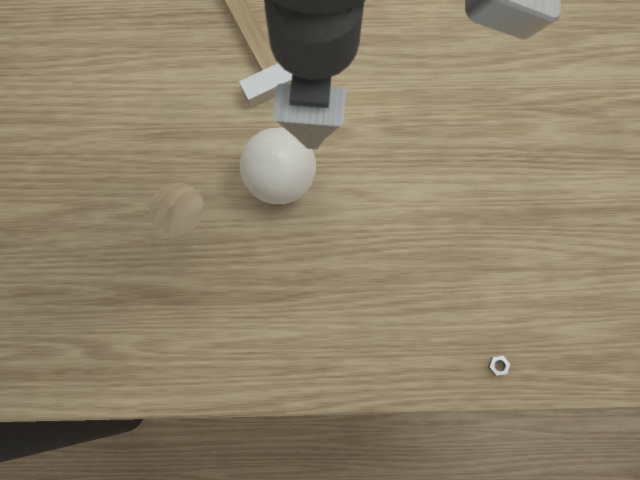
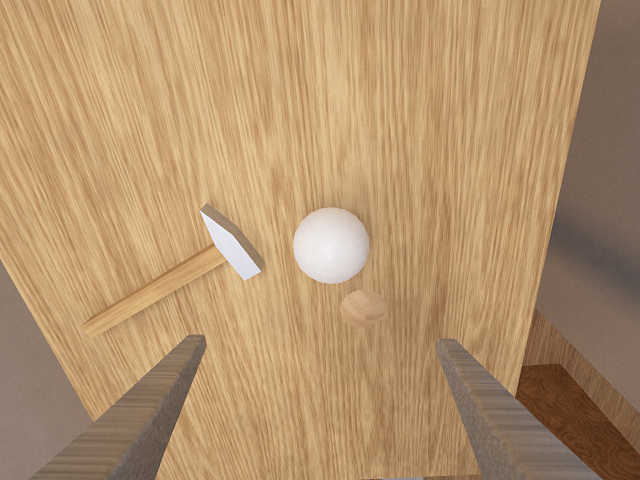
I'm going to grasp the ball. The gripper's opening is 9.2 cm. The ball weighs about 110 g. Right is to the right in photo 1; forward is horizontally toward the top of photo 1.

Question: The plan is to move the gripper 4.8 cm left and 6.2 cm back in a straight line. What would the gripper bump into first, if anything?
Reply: Nothing
